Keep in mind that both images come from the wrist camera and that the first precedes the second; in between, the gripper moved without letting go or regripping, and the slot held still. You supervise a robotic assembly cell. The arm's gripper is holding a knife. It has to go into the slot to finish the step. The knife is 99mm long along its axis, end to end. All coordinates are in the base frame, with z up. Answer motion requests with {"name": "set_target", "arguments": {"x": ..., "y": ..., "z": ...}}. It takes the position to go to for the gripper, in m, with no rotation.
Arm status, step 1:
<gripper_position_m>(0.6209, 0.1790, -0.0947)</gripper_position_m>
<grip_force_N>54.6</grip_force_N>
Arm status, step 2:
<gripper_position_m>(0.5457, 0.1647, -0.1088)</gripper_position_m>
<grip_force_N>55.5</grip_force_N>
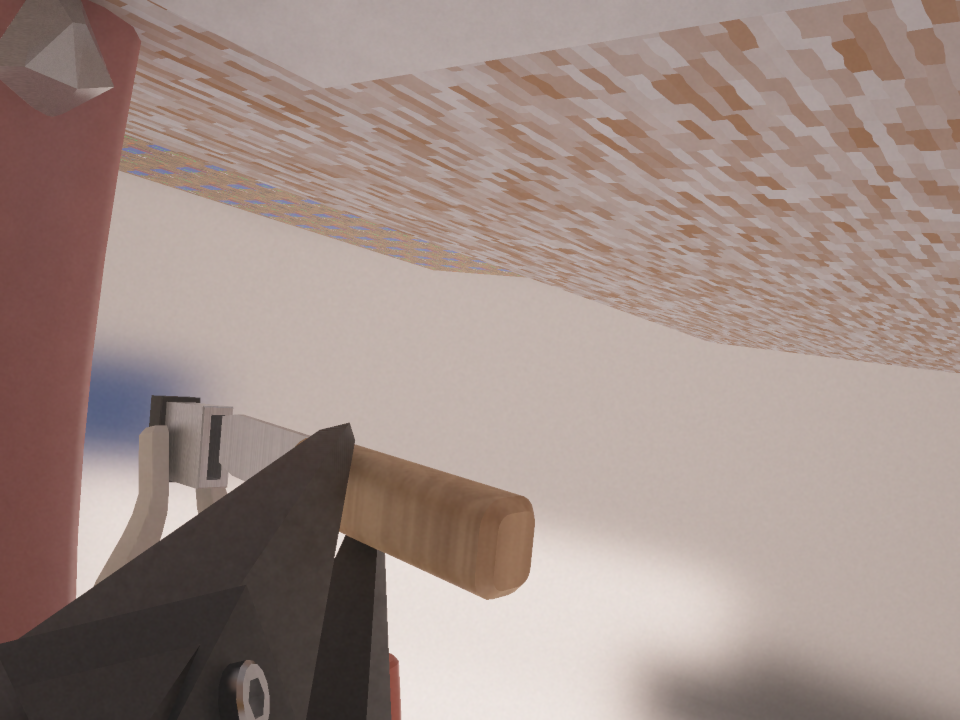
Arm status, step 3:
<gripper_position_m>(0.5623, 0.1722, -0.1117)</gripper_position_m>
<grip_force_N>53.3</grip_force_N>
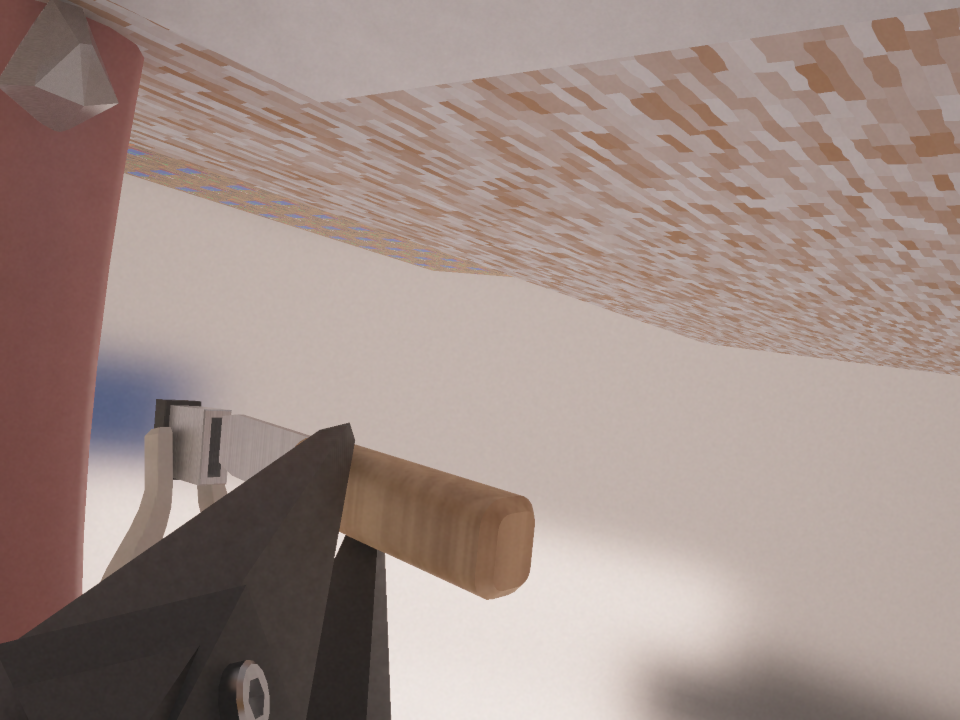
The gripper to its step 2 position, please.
{"name": "set_target", "arguments": {"x": 0.5457, "y": 0.1647, "z": -0.1088}}
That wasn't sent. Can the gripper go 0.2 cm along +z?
{"name": "set_target", "arguments": {"x": 0.5623, "y": 0.1722, "z": -0.1097}}
